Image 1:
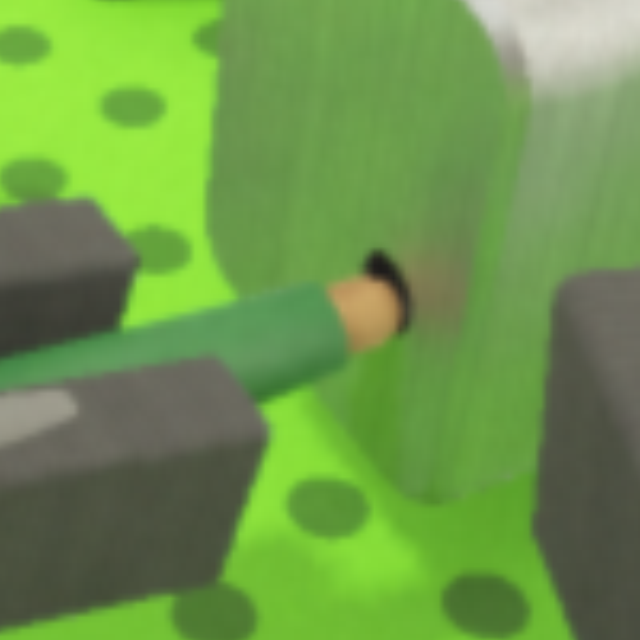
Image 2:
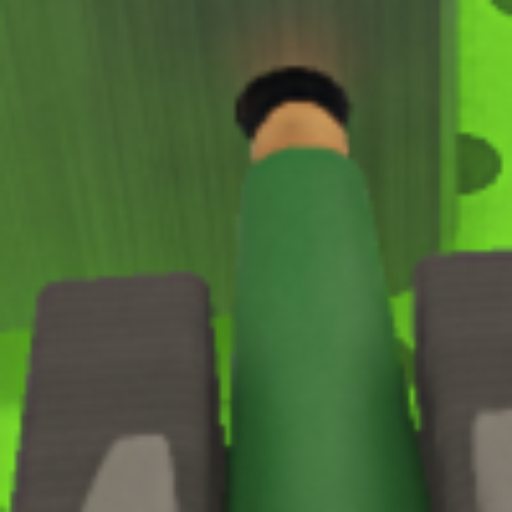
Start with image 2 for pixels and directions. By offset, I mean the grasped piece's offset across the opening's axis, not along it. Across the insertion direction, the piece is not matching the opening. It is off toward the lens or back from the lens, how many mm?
Back from the lens, 1 mm.

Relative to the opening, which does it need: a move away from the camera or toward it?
toward
